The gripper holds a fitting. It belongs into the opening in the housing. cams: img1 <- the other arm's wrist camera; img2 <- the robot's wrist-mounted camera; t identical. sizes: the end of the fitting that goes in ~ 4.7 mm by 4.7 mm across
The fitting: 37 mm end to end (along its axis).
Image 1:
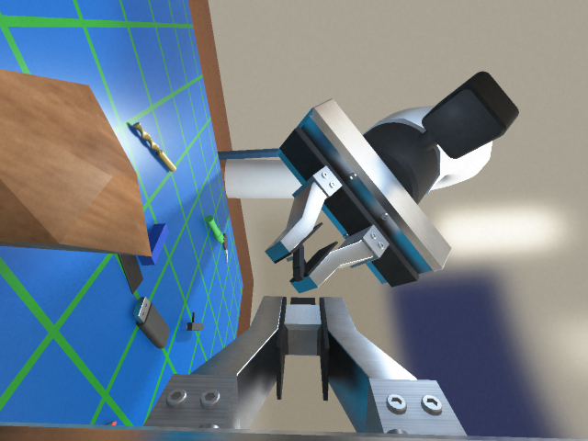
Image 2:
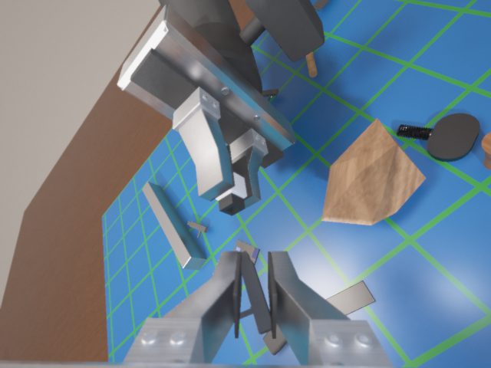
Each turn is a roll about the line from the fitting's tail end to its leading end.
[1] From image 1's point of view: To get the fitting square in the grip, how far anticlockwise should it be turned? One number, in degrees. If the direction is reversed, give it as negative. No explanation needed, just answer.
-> 16
